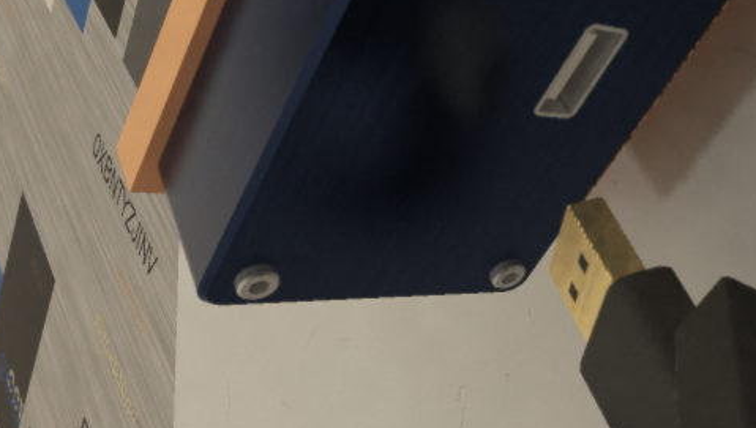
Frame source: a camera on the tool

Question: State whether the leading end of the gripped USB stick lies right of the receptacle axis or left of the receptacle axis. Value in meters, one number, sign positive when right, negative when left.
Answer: -0.0099
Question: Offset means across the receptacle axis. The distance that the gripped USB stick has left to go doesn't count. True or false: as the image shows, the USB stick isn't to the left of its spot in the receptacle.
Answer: False
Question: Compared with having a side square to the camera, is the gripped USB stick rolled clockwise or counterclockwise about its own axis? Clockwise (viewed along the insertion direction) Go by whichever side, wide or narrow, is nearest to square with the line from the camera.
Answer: clockwise
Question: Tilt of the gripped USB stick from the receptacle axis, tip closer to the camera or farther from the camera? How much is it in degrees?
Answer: 0°
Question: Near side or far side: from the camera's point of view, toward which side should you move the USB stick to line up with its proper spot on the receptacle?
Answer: Near side
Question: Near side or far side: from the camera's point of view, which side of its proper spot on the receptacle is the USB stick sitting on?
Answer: Far side
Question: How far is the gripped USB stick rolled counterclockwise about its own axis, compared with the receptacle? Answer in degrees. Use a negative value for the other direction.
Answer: 20
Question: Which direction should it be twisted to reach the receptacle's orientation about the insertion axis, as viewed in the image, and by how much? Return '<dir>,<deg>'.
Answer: clockwise,20
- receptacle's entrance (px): [580, 72]
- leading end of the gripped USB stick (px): [574, 233]
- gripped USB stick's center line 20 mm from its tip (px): [657, 379]
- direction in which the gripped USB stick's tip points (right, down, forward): [-0.46, -0.73, 0.51]
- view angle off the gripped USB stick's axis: 60°
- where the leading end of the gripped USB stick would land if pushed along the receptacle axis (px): [530, 157]
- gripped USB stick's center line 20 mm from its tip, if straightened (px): [657, 379]
